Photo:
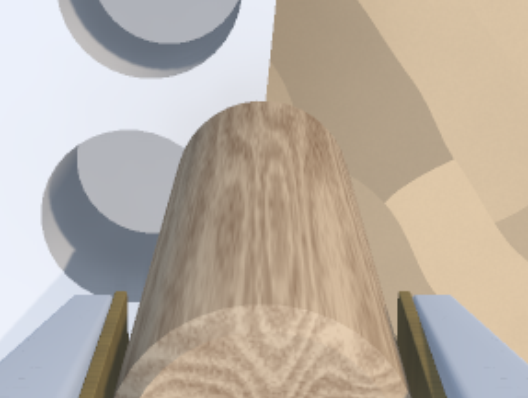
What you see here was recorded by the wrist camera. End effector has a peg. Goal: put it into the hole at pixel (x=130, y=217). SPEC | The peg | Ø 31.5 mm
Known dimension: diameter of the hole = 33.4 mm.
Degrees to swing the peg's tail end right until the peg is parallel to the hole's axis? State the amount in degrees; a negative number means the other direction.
0.0
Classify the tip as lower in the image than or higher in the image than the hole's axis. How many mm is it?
higher, 7.1 mm
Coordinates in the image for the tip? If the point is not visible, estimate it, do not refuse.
(262, 183)
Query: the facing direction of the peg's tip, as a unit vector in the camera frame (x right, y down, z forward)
[0.00, -0.23, 0.97]
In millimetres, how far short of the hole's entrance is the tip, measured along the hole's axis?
2.3 mm
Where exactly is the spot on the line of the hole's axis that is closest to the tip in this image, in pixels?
(129, 220)
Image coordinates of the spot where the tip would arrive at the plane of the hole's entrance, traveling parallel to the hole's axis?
(262, 180)
